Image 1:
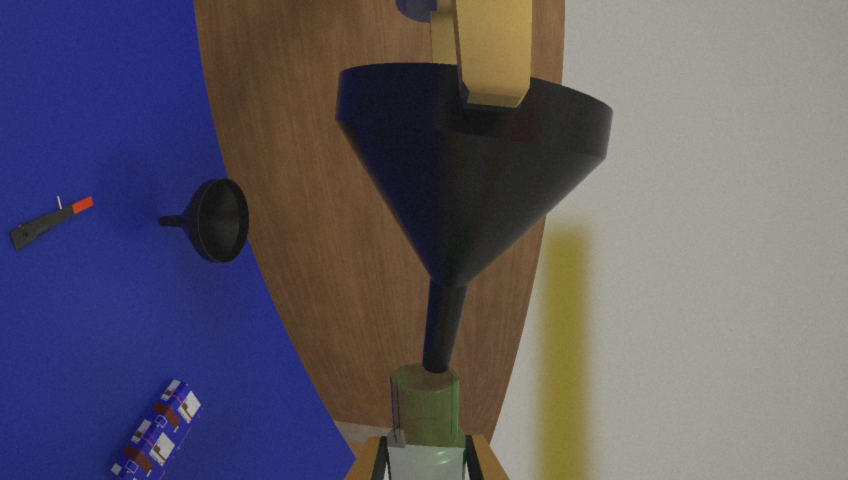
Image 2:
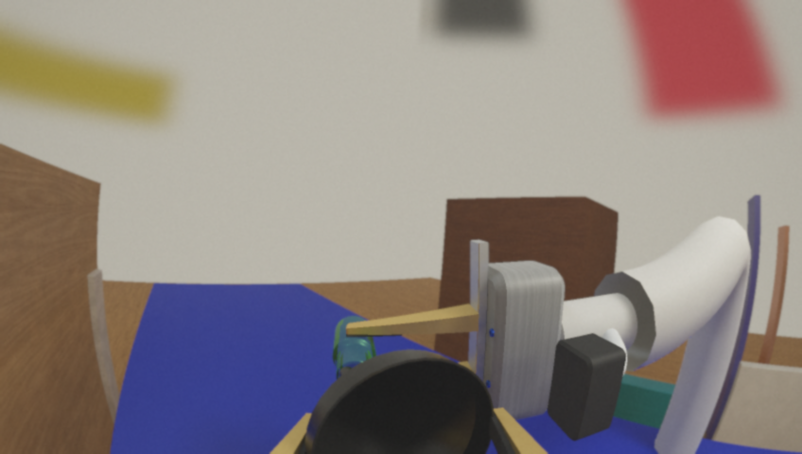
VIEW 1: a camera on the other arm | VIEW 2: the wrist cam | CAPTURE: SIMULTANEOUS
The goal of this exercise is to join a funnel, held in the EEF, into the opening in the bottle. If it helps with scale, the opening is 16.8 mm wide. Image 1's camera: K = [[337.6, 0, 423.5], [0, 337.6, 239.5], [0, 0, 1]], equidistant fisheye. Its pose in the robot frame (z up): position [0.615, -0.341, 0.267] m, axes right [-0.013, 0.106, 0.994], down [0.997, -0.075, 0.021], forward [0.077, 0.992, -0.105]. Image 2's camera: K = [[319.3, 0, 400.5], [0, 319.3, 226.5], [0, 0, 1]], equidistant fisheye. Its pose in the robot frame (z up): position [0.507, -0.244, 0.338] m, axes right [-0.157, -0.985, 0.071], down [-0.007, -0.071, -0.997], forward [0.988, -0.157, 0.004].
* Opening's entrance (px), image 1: x=424, y=376
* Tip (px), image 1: x=435, y=364
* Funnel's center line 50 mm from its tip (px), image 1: x=461, y=204
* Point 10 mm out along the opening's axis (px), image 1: x=423, y=345
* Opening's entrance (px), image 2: x=355, y=377
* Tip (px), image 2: x=347, y=373
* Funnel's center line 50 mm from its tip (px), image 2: x=381, y=414
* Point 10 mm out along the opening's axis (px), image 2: x=356, y=386
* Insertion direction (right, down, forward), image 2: [-0.15, -0.04, 0.99]
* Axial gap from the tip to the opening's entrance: 1.9 mm
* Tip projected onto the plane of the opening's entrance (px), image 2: x=347, y=372
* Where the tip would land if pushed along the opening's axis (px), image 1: x=435, y=369
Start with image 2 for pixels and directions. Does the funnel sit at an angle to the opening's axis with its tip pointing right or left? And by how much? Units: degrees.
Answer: Left, 15°
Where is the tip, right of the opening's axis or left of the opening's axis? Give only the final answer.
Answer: Left
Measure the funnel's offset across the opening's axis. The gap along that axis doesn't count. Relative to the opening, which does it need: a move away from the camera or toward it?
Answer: away
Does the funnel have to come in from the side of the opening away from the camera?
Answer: No
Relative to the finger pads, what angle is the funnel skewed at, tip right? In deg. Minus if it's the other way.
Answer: -24
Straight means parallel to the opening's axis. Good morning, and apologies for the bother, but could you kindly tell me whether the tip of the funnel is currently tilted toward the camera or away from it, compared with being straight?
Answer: Away
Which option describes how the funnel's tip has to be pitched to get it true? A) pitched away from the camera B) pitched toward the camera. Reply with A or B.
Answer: B
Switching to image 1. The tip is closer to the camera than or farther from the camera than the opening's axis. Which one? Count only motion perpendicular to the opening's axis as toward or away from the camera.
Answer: Farther
